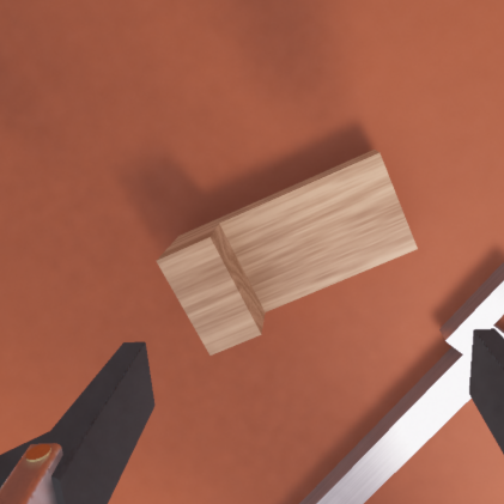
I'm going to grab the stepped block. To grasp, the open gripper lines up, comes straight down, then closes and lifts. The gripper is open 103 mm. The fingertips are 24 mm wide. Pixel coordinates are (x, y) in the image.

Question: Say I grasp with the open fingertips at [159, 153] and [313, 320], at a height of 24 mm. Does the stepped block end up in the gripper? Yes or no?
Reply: No
